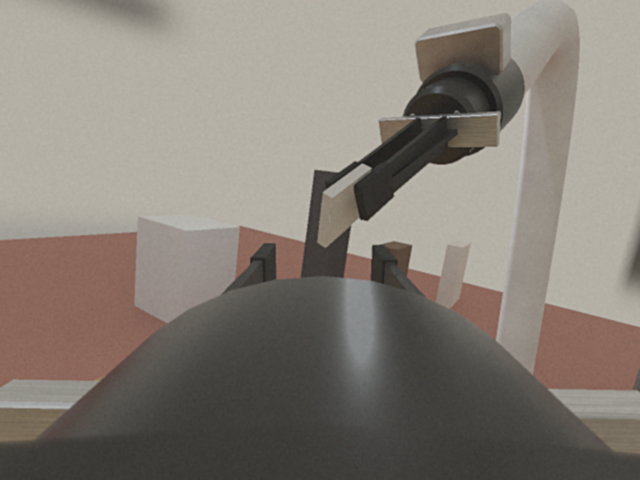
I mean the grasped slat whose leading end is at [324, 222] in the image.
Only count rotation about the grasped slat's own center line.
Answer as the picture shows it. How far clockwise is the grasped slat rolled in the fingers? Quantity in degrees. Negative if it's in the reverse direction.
23

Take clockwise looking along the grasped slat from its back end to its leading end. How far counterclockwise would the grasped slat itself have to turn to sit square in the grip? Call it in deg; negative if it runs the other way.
-23

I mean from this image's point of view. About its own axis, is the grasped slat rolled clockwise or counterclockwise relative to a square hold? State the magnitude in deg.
Clockwise, 23 degrees

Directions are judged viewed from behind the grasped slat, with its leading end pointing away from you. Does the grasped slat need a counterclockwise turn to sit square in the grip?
No
